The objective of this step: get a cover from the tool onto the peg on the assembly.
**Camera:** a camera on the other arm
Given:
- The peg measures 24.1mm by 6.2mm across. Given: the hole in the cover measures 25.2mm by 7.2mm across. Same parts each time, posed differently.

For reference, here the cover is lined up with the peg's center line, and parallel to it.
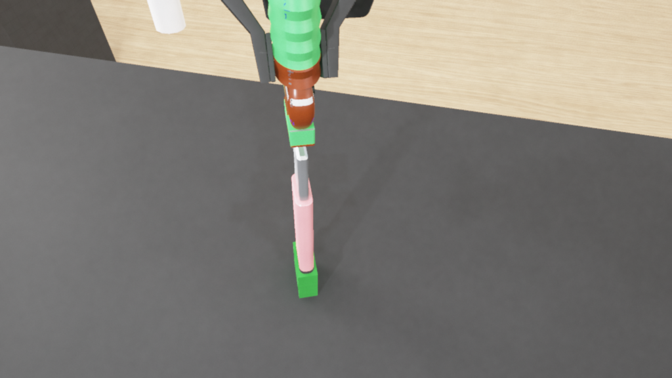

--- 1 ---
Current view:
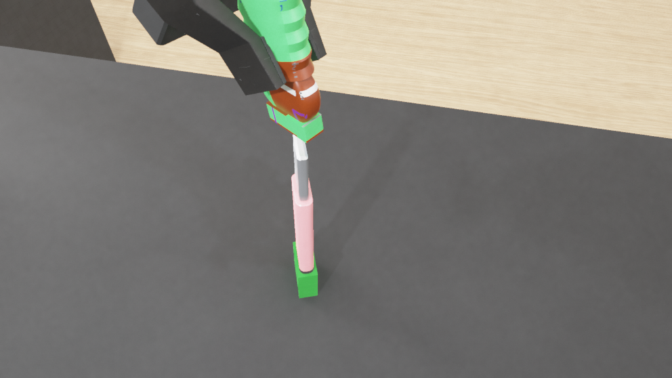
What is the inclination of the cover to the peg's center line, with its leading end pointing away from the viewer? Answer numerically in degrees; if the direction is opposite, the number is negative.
1
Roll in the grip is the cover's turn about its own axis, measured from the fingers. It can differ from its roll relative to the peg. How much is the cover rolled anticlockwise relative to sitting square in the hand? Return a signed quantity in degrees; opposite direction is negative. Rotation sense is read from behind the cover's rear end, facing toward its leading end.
-11
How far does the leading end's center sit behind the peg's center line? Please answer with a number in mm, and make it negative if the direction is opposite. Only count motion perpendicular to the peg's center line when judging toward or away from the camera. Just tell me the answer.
-2.3
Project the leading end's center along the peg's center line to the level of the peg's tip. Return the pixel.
(297, 146)
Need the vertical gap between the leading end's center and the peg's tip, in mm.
15.8 mm

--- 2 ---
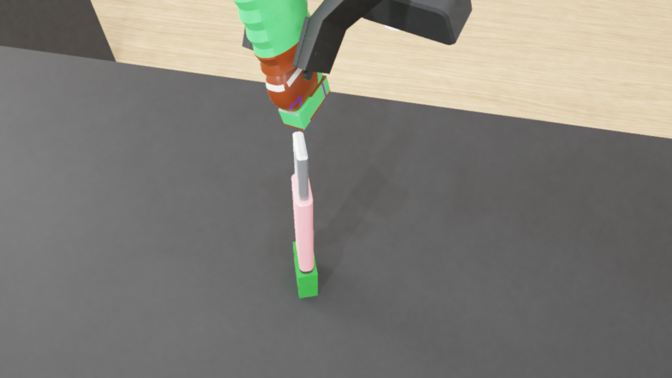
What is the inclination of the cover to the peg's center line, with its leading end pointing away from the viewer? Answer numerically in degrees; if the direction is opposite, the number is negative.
7
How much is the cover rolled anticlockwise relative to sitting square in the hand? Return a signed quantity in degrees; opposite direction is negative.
4
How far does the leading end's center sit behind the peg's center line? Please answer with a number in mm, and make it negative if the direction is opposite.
5.7
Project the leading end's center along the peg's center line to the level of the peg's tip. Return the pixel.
(308, 136)
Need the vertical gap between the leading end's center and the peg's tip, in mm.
20.9 mm

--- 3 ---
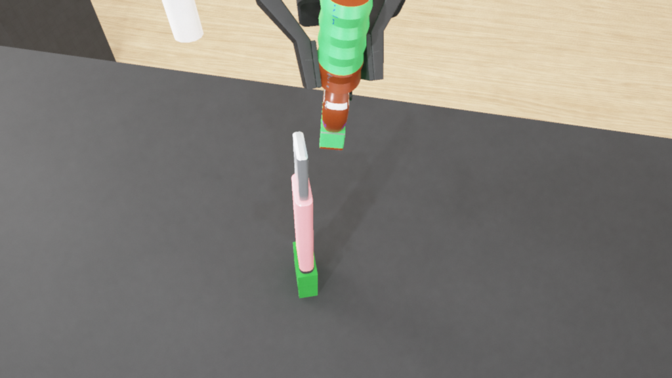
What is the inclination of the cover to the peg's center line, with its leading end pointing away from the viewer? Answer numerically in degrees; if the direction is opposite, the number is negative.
0
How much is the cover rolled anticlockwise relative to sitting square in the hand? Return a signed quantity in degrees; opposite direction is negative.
-13
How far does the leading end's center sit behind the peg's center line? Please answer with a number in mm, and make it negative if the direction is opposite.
1.8
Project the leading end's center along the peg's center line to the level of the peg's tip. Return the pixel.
(331, 141)
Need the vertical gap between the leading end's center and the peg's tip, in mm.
7.8 mm

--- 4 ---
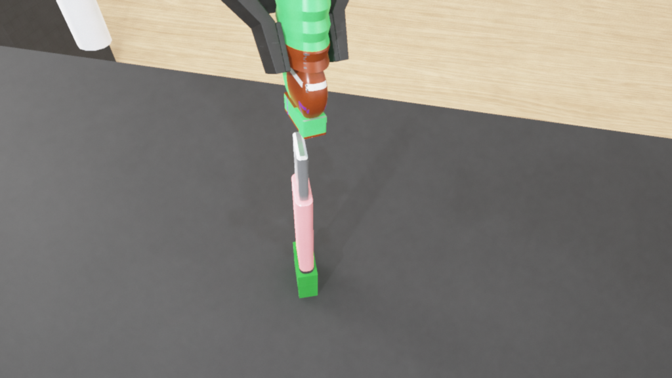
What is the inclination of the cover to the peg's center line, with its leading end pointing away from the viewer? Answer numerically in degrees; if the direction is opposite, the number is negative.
-5
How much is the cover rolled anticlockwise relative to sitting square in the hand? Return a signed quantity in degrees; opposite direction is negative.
0
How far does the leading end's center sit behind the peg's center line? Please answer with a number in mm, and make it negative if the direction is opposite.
0.4
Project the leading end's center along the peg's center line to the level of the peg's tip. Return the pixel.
(305, 143)
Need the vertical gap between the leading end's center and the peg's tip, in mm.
15.6 mm

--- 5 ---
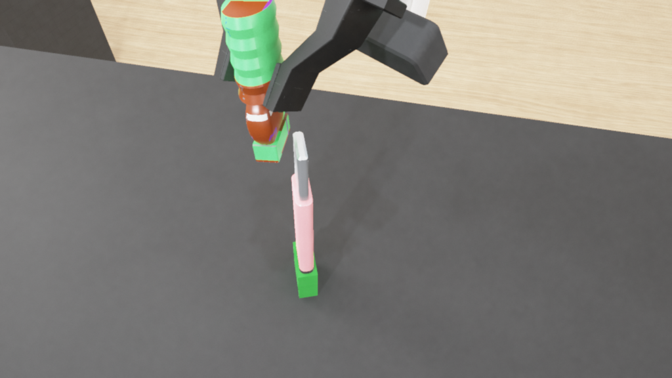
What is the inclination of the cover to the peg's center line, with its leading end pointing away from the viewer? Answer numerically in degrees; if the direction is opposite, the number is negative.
-4
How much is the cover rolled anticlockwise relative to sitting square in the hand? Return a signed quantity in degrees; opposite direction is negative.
31
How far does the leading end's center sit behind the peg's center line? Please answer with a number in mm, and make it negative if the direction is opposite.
-1.1
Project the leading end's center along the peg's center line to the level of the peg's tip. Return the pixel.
(274, 146)
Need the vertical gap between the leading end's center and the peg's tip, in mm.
1.4 mm

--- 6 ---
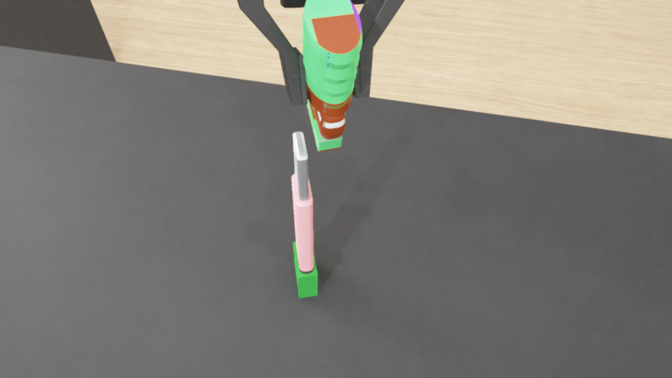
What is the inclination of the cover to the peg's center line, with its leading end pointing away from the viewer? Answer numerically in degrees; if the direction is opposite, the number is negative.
19
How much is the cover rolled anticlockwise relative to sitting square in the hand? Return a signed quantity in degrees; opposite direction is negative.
2
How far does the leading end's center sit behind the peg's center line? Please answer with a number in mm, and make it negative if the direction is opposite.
1.9
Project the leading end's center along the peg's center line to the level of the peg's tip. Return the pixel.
(323, 141)
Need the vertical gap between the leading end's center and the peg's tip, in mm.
11.2 mm

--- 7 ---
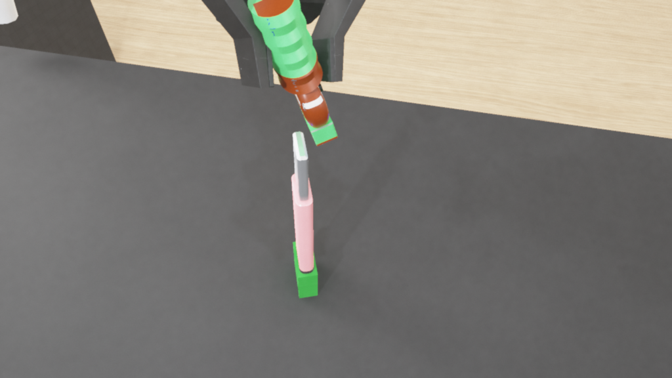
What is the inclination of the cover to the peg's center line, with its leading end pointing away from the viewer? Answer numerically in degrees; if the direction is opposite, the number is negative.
3
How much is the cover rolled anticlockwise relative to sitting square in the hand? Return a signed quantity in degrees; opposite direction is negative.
-14
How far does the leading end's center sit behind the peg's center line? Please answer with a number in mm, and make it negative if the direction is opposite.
9.9
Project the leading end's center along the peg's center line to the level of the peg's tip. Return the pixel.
(319, 132)
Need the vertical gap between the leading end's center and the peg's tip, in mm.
5.0 mm
